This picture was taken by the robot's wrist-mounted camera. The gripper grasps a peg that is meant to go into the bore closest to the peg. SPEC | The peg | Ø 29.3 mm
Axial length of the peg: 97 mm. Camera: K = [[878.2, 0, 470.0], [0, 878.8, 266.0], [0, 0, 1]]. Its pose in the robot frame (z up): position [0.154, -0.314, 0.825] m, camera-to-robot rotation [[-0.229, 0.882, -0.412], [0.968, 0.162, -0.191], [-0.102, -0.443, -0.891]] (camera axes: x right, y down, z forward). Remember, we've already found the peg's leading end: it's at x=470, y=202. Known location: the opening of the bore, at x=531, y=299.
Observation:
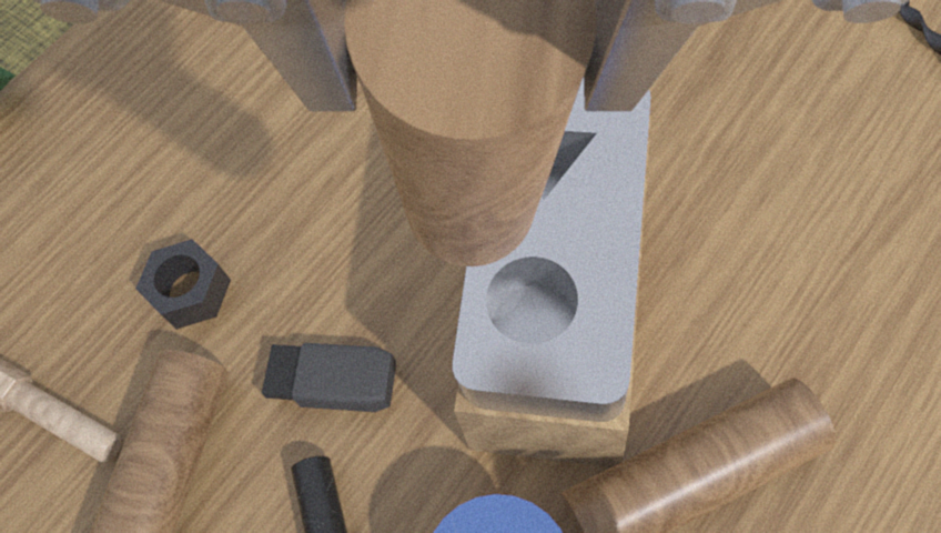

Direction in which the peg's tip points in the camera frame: [0.00, 0.15, 0.99]
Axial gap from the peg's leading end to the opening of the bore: 92 mm

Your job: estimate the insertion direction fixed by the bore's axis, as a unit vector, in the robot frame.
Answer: [-0.08, -0.01, -1.00]
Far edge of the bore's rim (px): x=523, y=257

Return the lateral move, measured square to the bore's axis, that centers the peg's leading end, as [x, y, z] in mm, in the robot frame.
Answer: [-10.7, 7.3, 0.8]
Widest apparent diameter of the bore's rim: 92 px
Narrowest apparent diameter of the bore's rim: 86 px
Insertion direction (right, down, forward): [0.11, 0.37, 0.92]

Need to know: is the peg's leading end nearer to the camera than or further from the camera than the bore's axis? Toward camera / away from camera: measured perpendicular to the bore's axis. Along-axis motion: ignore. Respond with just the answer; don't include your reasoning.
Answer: Nearer
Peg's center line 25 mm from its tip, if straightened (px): x=456, y=148

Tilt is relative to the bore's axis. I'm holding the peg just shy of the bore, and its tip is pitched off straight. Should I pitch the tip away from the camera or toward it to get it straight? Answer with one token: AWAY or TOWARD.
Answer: TOWARD

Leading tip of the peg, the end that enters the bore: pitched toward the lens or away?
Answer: Away
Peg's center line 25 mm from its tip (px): x=470, y=174

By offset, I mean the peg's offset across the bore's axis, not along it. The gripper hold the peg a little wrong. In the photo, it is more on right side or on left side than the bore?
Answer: Left side
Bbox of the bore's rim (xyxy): [485, 256, 578, 343]

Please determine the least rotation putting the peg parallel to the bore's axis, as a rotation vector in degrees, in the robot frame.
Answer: [9, -11, -1]

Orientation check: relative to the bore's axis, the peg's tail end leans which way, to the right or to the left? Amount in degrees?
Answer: 4 degrees right

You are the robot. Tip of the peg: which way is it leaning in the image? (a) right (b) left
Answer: b
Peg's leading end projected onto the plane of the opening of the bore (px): x=502, y=326
